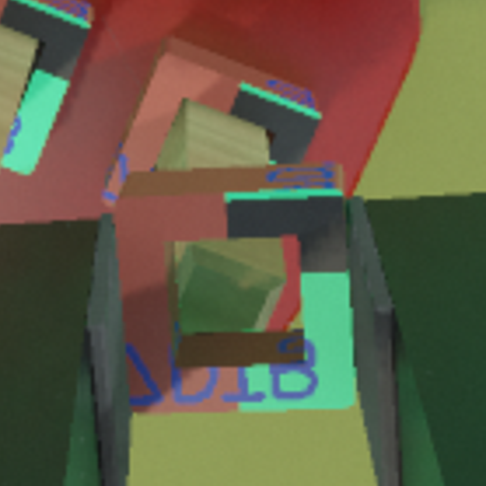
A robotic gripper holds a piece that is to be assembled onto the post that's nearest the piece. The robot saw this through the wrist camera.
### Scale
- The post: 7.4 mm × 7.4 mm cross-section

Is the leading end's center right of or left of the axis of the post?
right
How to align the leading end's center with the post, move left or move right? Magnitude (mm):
1.7 mm left
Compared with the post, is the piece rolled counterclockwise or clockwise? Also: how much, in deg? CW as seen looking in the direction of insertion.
26° counterclockwise
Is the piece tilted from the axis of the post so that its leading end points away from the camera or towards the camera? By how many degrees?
3° away
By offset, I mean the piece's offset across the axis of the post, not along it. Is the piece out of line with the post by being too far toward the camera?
Yes
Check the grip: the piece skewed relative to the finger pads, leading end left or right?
right
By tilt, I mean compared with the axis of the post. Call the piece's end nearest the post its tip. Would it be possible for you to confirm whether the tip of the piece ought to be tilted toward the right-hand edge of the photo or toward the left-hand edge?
It ought to be tilted toward the left-hand edge.
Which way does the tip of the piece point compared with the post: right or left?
Right
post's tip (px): [217, 312]
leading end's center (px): [240, 270]
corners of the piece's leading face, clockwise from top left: [123, 170], [343, 160], [355, 370], [140, 377]
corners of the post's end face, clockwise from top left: [195, 263], [269, 292], [239, 361], [165, 332]
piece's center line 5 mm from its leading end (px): [236, 293]
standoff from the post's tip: 1.0 mm
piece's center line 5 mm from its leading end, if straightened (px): [242, 297]
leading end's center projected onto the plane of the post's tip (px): [239, 265]
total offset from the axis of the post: 3.8 mm
